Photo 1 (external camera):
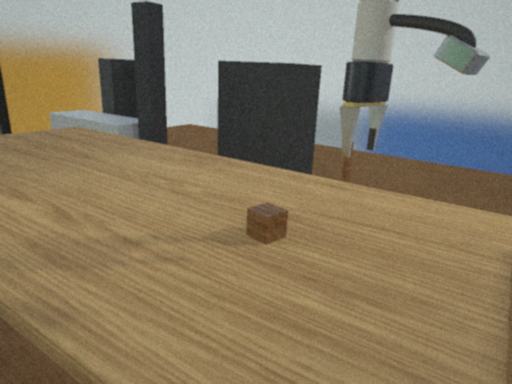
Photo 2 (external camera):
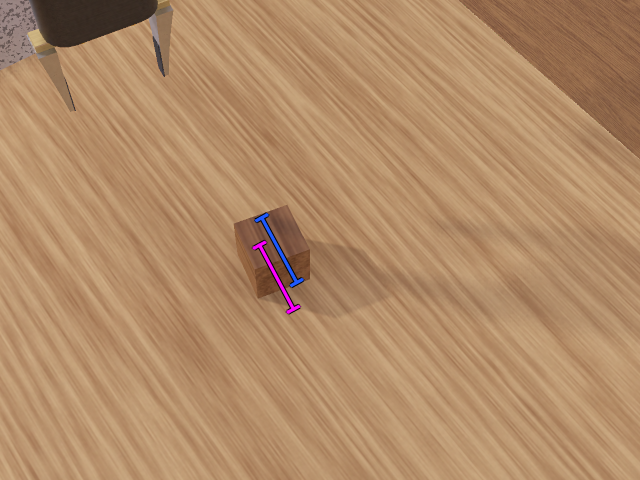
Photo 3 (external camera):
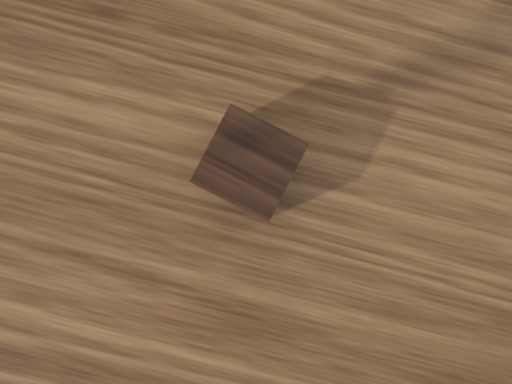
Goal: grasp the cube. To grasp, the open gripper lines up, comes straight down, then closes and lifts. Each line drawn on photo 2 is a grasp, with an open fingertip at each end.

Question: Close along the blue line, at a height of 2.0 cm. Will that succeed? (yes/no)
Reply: yes
